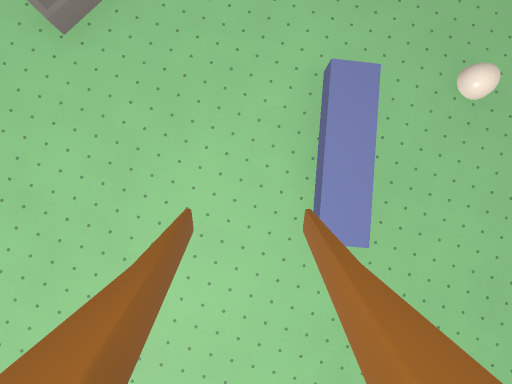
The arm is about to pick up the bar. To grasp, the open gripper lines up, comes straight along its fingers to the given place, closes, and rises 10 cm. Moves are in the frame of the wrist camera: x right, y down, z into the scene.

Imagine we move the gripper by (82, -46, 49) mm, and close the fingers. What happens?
It's held firmly, and lifts cleanly.

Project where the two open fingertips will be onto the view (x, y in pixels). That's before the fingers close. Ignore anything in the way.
(307, 157) and (385, 158)

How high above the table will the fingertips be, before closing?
13 mm

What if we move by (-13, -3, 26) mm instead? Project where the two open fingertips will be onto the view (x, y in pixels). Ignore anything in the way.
(185, 210) and (277, 210)

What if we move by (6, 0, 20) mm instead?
(210, 215) and (305, 215)

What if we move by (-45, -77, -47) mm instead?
(28, 26) and (215, 32)

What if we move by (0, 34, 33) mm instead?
(206, 257) and (293, 257)

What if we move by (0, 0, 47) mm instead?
(210, 211) and (290, 211)

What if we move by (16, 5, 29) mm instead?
(226, 220) and (316, 220)
